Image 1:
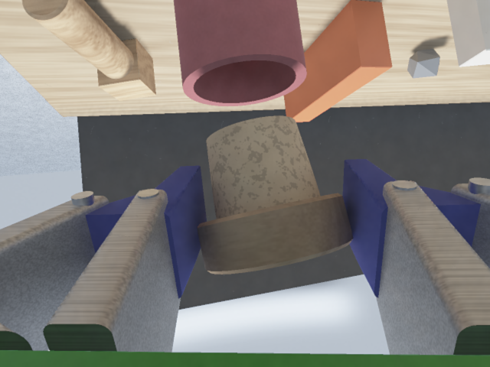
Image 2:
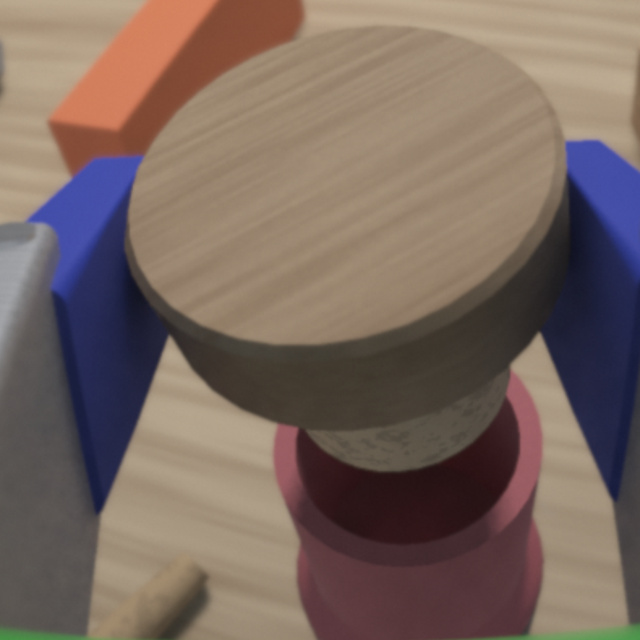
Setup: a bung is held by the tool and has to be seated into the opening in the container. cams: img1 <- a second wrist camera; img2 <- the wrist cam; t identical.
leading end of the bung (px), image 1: (251, 133)
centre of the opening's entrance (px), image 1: (244, 85)
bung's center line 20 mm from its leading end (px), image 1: (265, 196)
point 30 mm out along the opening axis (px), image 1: (256, 181)
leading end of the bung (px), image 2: (399, 370)
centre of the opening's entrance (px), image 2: (407, 440)
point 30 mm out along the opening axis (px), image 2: (392, 309)
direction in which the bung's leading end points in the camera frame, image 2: [0.27, 0.66, 0.70]
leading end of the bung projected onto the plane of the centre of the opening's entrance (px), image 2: (406, 428)
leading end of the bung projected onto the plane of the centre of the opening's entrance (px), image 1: (245, 87)
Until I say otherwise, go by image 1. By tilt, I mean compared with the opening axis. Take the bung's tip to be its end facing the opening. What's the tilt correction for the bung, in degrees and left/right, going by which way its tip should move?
6° right
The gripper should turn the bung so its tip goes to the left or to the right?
So the tip goes to the right.
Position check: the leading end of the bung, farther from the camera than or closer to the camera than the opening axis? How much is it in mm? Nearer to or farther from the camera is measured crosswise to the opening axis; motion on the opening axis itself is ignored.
1.9 mm farther
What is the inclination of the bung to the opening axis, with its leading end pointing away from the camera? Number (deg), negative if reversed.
1
